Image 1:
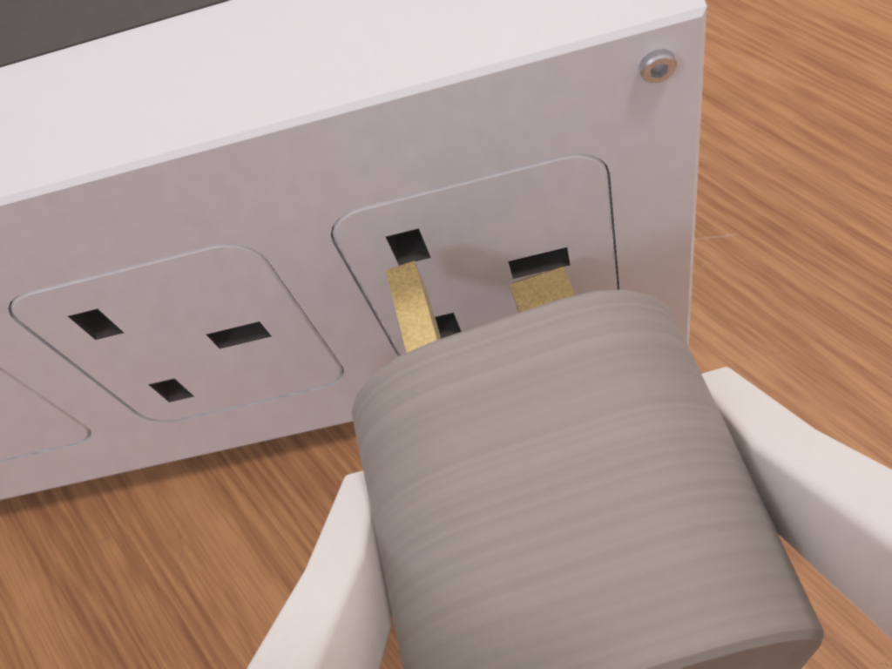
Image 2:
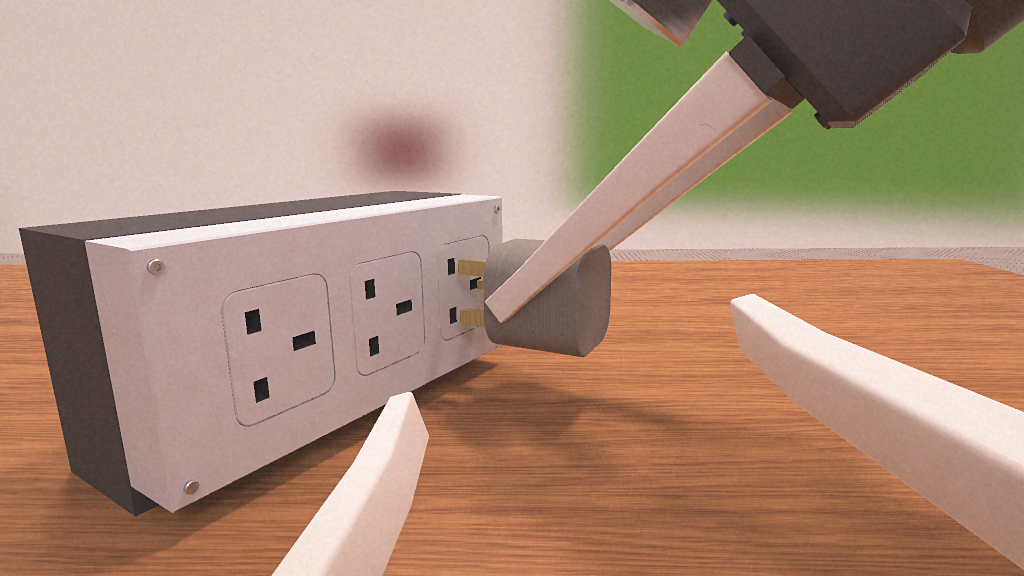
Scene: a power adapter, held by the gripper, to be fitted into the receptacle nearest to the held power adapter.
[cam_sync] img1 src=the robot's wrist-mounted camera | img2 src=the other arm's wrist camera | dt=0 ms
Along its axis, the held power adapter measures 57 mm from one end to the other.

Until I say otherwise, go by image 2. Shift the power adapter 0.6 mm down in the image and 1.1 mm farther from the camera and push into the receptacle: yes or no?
No. Tilt the power adapter's tail end 2 degrees down in the image and 6 degrees closer to the camera, pivoting on its leading end. Then make that move, and push it straight in.
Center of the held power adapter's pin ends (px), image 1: (487, 297)
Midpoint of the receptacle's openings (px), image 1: (489, 275)
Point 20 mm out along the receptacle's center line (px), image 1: (513, 394)
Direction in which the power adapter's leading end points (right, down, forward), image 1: [-0.23, -0.81, 0.54]
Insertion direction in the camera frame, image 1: [-0.13, -0.84, 0.52]
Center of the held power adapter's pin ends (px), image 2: (472, 286)
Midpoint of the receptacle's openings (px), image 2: (465, 286)
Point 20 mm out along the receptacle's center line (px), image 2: (502, 292)
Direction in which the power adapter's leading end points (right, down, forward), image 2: [-0.89, -0.09, 0.45]
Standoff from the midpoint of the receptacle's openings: 4.3 mm
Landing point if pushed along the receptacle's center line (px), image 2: (464, 285)
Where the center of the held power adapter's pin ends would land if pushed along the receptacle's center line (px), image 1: (483, 273)
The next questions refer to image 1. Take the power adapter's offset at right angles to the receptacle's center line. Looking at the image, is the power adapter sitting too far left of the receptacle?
Yes
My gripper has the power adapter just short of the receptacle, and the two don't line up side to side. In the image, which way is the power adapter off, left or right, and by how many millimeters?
Left, 0.9 mm
